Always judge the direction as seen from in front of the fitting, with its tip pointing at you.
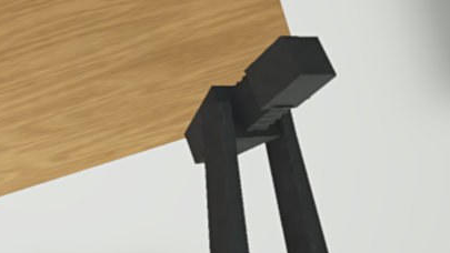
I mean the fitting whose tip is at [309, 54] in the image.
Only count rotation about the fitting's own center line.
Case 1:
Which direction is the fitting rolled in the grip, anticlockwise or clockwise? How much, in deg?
Clockwise, 5°
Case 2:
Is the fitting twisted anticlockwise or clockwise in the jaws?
Clockwise
